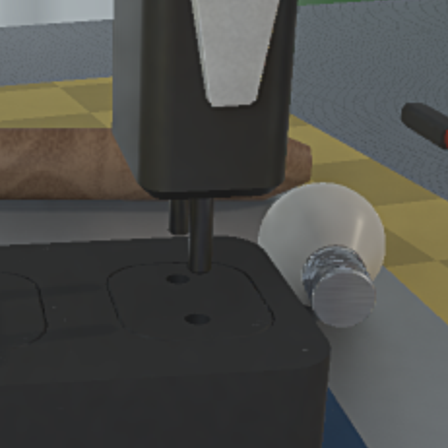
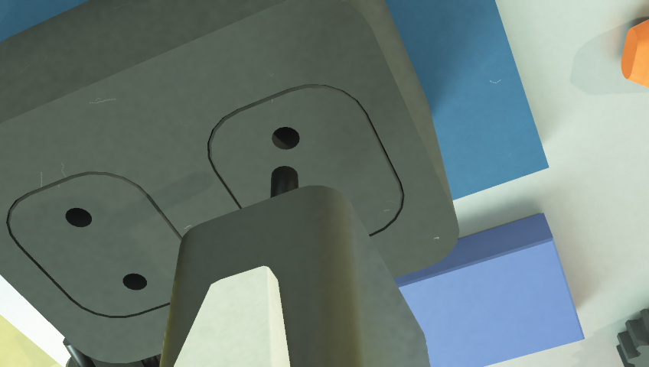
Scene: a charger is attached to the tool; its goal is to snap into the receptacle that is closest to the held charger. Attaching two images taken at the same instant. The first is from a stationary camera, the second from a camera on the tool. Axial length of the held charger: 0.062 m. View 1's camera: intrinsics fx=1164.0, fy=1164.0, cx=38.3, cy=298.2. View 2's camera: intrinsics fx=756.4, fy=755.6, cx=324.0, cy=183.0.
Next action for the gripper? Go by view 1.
It's lined up and straight, so push it straight in.
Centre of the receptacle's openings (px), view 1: [187, 298]
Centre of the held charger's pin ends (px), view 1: [188, 250]
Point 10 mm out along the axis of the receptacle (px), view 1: [189, 250]
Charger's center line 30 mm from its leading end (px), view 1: [194, 96]
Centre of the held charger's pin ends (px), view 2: [309, 214]
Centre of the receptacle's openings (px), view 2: [308, 177]
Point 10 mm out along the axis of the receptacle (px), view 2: [309, 213]
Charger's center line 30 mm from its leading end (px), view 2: [312, 356]
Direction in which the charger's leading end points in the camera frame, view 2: [-0.03, -0.63, 0.78]
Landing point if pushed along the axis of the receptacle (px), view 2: [308, 177]
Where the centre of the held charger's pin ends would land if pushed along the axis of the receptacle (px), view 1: [186, 298]
